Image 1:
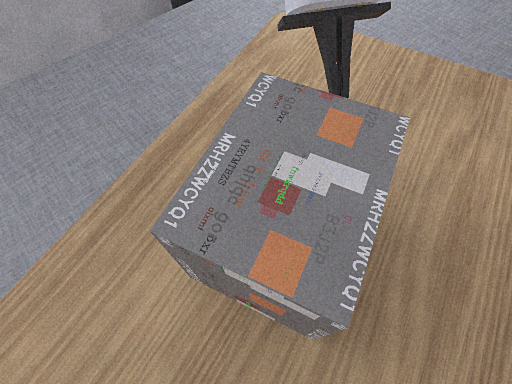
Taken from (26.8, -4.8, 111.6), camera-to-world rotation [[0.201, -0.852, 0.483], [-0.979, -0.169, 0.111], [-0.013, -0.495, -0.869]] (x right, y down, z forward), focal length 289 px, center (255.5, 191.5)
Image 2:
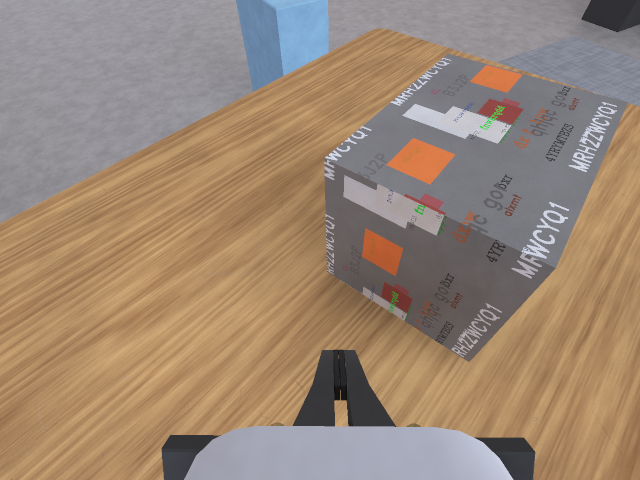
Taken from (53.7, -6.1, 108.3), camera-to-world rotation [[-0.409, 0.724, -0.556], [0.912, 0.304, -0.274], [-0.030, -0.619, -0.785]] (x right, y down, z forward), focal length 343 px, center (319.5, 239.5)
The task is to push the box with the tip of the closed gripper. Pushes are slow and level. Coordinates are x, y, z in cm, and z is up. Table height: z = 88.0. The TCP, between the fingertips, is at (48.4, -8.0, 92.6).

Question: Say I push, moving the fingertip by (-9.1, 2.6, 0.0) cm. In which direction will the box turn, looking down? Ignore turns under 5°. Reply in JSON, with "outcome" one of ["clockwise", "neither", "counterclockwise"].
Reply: {"outcome": "neither"}
